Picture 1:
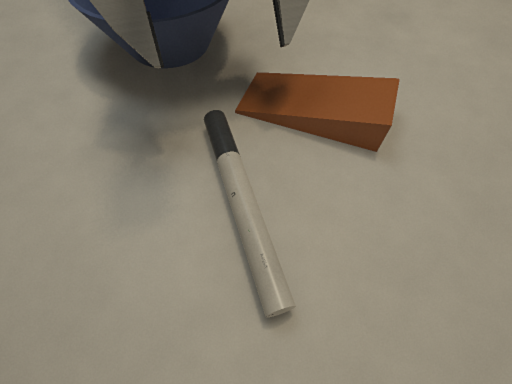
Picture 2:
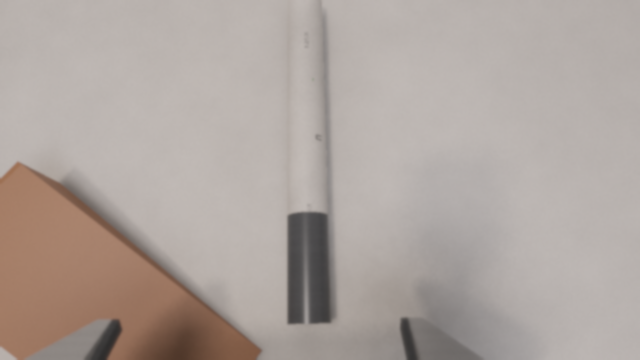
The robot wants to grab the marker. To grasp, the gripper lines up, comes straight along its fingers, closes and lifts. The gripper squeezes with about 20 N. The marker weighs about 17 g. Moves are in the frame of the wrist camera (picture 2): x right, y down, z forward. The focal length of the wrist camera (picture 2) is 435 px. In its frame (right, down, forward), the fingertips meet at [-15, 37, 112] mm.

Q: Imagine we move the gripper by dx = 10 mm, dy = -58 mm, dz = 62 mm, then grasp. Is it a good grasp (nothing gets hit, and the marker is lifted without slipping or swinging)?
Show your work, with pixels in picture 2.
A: Open fingertips: [217, 127] and [397, 125]
Their height above the table: 15 mm
Way in: clear.
The fingers overlap it by 3 mm from their tips.
They meet a corner or a slope.
That's too steep for friction to hold.
Answer: No.

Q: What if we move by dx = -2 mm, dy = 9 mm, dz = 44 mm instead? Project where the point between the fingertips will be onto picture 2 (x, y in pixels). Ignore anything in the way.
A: [271, 306]

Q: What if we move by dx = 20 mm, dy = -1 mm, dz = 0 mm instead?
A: [338, 318]

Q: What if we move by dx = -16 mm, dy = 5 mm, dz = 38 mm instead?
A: [230, 300]

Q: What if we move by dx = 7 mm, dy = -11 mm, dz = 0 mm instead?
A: [288, 281]

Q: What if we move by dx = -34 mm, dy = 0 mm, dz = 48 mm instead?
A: [187, 280]

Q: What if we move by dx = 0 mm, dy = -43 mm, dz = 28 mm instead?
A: [272, 161]

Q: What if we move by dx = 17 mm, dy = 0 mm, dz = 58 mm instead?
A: [323, 274]
